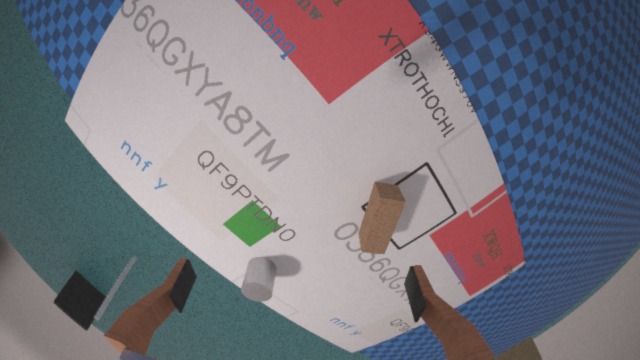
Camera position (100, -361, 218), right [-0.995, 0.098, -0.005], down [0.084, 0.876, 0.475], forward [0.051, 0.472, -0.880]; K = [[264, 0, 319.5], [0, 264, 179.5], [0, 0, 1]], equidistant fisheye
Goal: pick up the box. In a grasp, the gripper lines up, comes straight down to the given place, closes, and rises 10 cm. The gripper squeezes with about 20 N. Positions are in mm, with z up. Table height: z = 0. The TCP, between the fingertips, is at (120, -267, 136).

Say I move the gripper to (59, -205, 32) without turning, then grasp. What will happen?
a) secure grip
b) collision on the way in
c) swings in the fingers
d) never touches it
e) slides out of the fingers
d

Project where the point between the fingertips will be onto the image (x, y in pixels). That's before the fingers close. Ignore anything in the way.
(381, 228)
